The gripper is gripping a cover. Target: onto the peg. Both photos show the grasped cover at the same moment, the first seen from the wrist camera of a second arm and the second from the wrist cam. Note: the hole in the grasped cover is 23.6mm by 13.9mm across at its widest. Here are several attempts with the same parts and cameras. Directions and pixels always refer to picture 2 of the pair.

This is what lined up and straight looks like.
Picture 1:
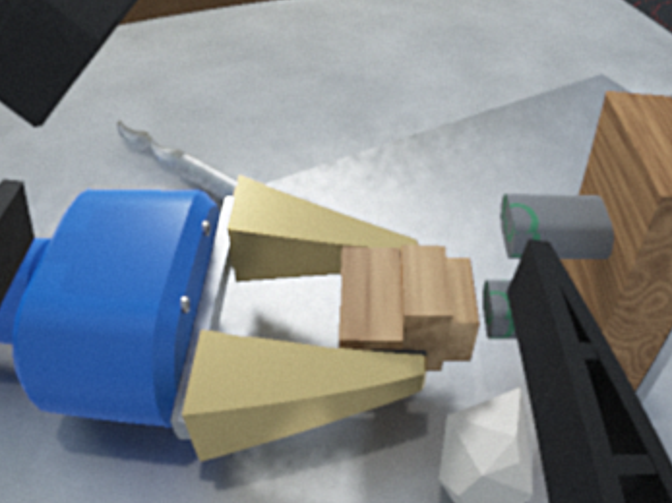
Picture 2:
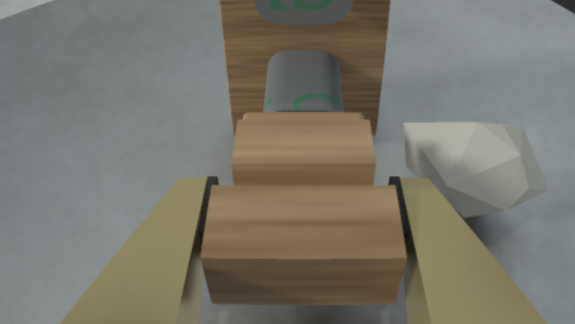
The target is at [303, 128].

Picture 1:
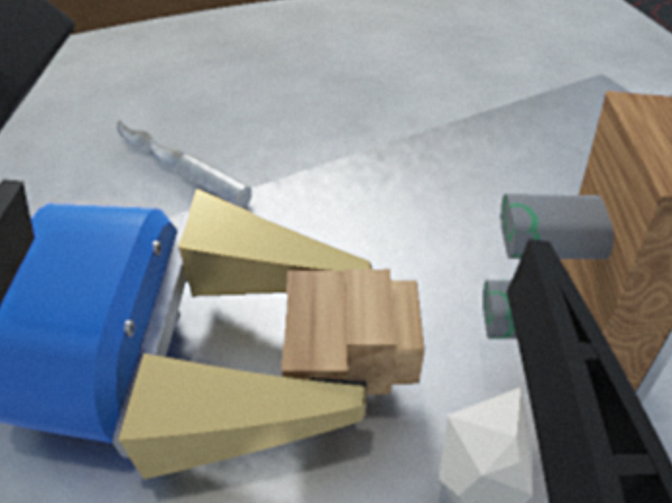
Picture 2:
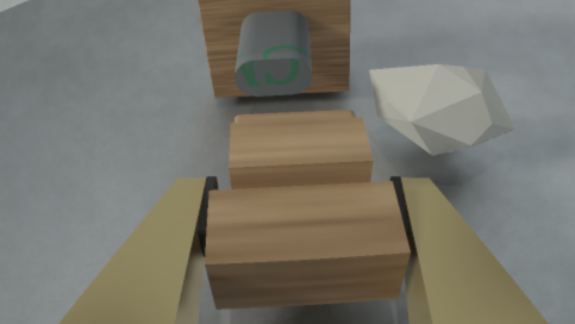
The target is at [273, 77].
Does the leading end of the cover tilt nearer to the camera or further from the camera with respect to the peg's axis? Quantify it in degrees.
0°
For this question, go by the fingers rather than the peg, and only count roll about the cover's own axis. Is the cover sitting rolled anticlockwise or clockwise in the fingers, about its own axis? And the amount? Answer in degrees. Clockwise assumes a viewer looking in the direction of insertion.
0°
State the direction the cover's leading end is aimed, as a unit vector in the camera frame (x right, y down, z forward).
[-0.07, -0.72, 0.69]
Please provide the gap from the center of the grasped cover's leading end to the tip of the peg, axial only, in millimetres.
23.0

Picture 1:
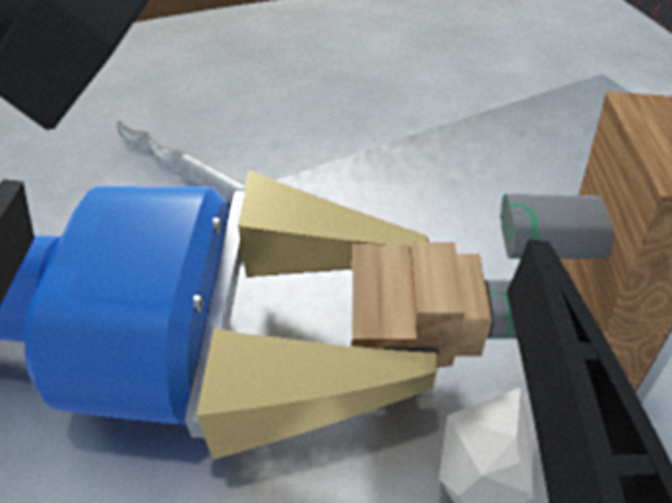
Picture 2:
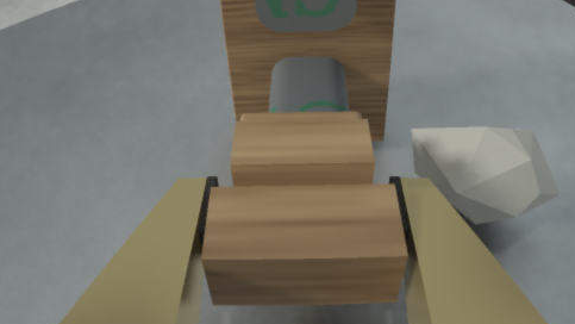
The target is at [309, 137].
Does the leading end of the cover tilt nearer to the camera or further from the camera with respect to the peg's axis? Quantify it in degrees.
0°
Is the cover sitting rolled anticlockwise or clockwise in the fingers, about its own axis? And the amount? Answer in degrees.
0°
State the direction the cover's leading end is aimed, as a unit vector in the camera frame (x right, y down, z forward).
[-0.02, -0.72, 0.70]
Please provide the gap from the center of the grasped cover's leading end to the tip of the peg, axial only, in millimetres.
1.9

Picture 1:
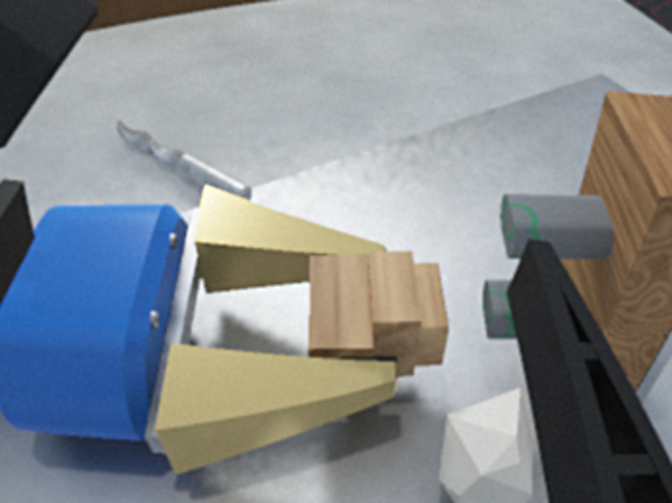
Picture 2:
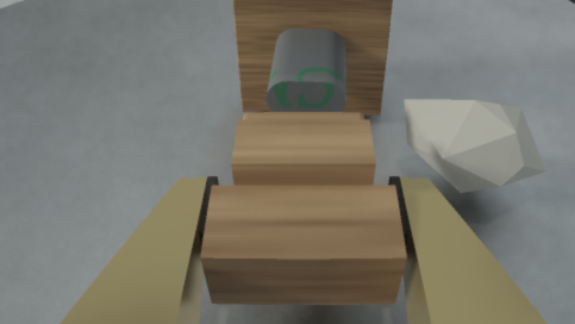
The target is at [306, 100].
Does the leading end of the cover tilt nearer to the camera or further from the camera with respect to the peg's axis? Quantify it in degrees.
0°
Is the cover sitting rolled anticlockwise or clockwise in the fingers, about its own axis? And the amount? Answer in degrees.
0°
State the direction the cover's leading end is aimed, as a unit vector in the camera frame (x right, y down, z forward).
[0.00, -0.72, 0.70]
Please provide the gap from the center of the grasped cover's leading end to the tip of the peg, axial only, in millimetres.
15.6

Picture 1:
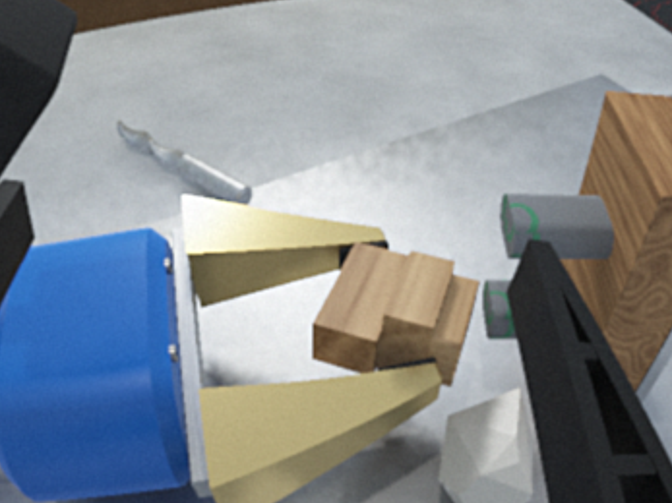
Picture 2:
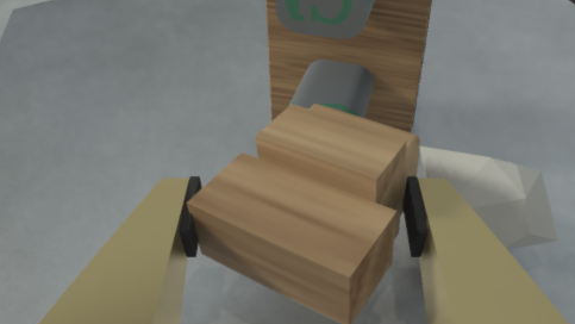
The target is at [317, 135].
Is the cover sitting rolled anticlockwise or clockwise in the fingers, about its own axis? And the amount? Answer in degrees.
4° anticlockwise
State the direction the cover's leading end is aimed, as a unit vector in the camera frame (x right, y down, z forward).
[0.54, -0.59, 0.60]
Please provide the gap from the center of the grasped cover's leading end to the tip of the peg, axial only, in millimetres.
9.3

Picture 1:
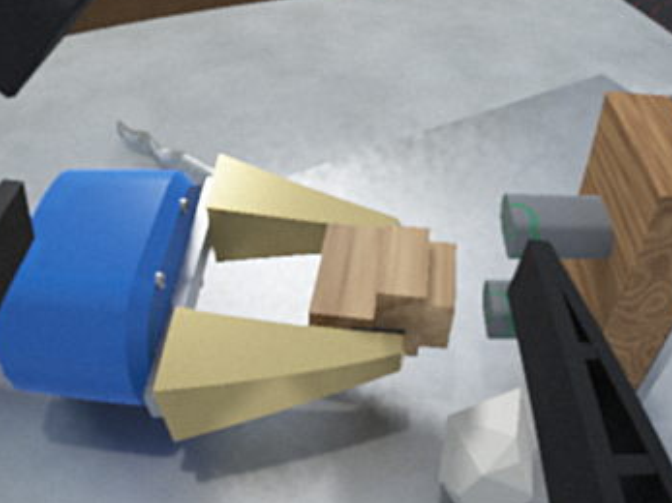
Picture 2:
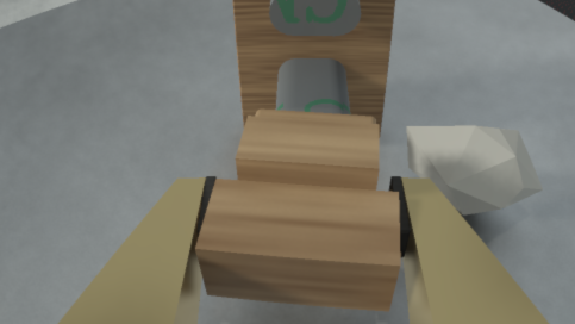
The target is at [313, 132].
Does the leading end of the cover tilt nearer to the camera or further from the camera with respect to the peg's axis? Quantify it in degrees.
0°
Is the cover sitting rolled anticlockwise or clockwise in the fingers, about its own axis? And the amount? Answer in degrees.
0°
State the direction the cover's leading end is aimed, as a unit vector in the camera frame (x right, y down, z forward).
[0.10, -0.71, 0.69]
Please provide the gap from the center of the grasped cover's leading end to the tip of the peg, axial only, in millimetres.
12.8
